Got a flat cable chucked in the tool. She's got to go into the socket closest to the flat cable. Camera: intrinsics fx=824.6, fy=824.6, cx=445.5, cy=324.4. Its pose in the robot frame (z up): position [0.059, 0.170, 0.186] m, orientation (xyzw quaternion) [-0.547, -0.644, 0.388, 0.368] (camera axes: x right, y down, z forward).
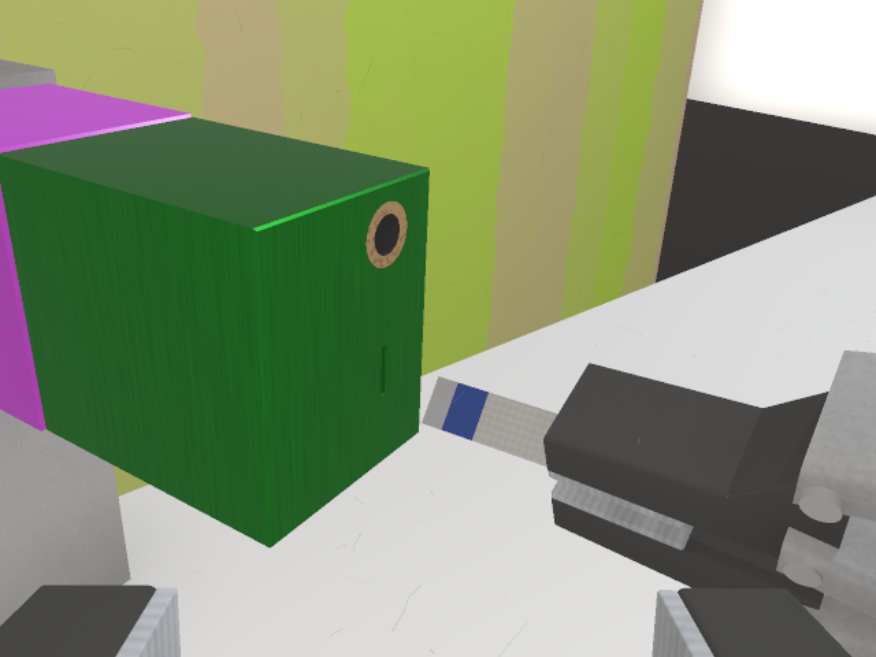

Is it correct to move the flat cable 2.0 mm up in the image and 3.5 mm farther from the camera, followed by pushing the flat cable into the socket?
No. That move goes the wrong way. Twist the flat cable 38° counterclockwise, as seen from its tail end. Move the flat cable 2.0 mm up in the image and 3.5 mm closer to the camera. Then slide it straight in.
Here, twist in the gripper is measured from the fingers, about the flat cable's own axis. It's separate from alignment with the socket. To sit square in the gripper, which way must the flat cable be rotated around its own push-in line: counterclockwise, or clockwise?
It must be rotated clockwise, by 29 degrees.
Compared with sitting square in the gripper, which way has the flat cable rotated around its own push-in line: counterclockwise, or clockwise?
It has rotated counterclockwise, by 29 degrees.
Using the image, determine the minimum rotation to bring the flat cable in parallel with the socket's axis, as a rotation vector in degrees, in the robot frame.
[-1, 1, -1]
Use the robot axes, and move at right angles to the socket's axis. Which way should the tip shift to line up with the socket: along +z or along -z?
+z
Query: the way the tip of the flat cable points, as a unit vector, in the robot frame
[-0.41, -0.91, -0.03]
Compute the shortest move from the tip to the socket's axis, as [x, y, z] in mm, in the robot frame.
[1.6, -0.7, 3.6]
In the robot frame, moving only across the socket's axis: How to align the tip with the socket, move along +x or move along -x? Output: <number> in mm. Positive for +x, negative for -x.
1.6
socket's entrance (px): (384, 370)
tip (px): (430, 399)
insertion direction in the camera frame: [-0.84, -0.27, 0.47]
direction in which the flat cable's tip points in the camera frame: [-0.85, -0.24, 0.47]
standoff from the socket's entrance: 8.8 mm
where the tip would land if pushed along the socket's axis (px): (389, 384)
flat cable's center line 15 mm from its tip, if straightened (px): (506, 428)
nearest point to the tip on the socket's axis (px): (426, 385)
